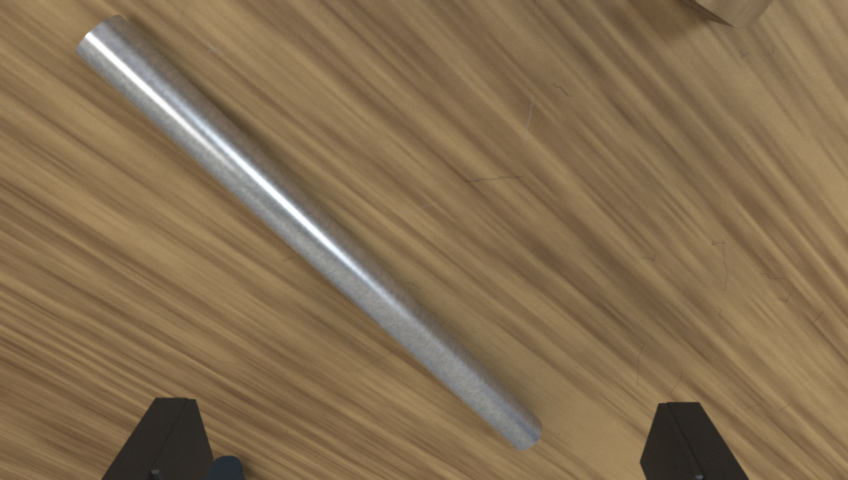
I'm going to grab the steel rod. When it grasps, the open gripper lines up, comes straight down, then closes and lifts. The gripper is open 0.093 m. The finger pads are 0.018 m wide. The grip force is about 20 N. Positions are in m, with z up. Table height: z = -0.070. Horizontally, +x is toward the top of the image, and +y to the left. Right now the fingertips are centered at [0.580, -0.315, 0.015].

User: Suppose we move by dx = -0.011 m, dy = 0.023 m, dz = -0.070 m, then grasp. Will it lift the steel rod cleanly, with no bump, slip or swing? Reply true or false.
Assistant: false

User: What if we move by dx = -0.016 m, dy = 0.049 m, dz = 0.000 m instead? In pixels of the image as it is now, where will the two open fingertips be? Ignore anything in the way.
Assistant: [3, 474] and [413, 478]

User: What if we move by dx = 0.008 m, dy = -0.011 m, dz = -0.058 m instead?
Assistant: [308, 254] and [618, 256]
